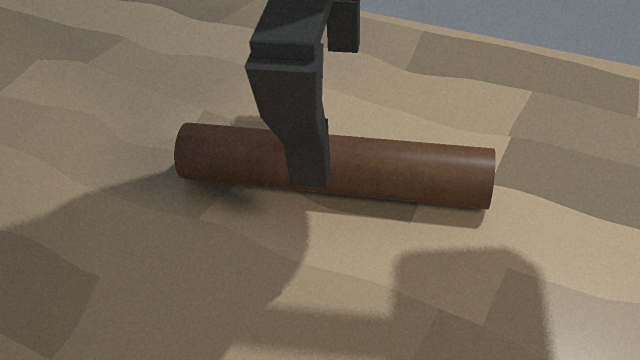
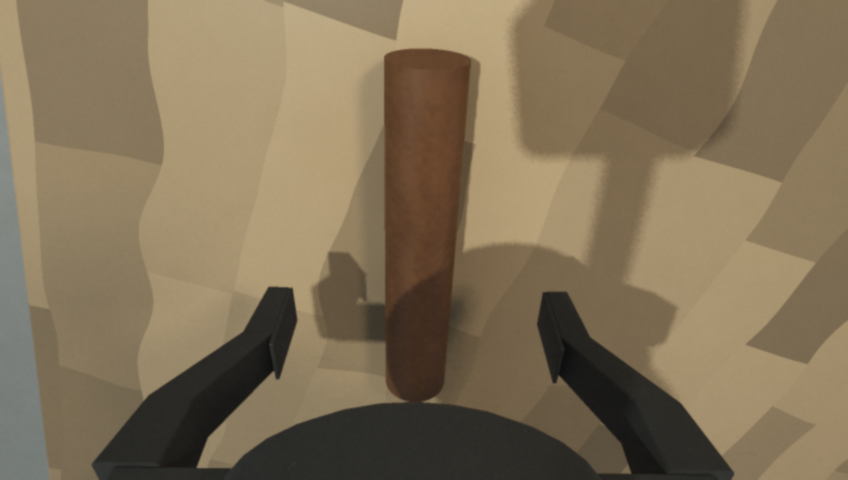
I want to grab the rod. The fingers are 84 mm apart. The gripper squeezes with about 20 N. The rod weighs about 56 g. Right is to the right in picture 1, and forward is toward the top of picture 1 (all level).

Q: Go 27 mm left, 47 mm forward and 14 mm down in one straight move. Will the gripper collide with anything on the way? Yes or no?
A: No
